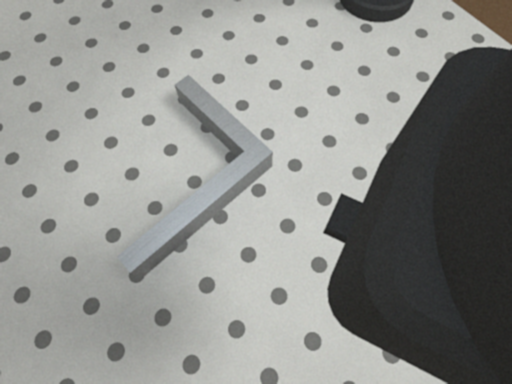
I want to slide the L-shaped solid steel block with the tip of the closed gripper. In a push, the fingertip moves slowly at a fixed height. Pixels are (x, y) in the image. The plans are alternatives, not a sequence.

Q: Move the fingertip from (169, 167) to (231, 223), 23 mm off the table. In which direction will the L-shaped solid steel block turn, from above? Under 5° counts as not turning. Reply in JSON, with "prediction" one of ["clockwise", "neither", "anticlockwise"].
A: {"prediction": "anticlockwise"}

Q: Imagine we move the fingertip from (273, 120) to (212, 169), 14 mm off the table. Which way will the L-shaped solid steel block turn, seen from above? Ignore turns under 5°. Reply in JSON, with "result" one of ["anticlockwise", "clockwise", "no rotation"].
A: {"result": "no rotation"}

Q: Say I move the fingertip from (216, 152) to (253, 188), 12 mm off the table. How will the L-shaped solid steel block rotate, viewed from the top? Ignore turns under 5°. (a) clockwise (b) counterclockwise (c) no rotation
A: a

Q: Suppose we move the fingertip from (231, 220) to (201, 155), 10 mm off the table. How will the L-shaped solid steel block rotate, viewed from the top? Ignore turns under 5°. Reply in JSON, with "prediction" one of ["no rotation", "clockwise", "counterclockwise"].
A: {"prediction": "no rotation"}
